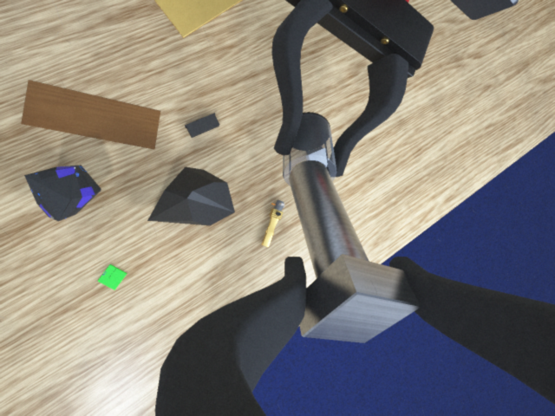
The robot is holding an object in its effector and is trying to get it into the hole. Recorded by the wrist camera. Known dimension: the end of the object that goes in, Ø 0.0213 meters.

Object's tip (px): (308, 176)
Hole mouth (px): (309, 174)
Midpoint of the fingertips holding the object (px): (345, 270)
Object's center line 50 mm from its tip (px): (335, 250)
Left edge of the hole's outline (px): (289, 176)
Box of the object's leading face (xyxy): [289, 160, 327, 192]
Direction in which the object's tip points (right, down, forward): [-0.14, -0.68, 0.72]
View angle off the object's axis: 40°
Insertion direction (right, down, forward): [0.02, -0.81, 0.58]
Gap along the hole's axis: 15.4 mm
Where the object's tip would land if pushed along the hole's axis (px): (307, 156)

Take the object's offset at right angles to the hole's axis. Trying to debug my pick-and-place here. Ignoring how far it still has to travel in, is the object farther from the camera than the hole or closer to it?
Closer

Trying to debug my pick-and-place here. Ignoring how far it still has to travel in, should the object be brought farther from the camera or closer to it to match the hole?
Farther

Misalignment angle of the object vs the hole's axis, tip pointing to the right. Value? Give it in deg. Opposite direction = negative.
-10

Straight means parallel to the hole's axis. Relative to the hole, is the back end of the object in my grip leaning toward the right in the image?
Yes

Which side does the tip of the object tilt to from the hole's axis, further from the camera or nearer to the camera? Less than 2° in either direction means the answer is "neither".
Further

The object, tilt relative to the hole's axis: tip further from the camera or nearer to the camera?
Further
